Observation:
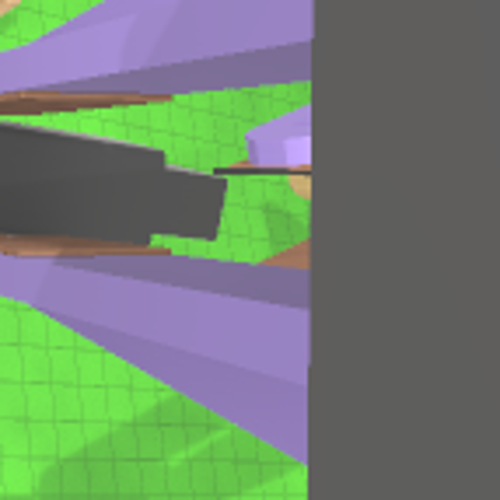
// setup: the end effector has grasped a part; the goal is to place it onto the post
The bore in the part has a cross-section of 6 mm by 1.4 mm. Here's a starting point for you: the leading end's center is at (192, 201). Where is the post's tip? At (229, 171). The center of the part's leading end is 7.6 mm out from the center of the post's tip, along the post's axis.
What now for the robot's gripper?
Swing the part's tail end 6° down in the image and 9° closer to the camera, pivoting on its leading end. Turn it 9° counterclockwise, as seen from its tail end. Move the part 3.9 mm up in the image. Then slide it straight on.
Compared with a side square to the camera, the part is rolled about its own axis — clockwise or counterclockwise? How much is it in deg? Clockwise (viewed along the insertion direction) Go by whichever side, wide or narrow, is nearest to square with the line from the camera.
5° clockwise
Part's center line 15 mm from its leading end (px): (99, 189)
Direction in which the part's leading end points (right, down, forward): [0.85, 0.10, 0.51]
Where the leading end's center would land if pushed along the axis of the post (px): (229, 201)
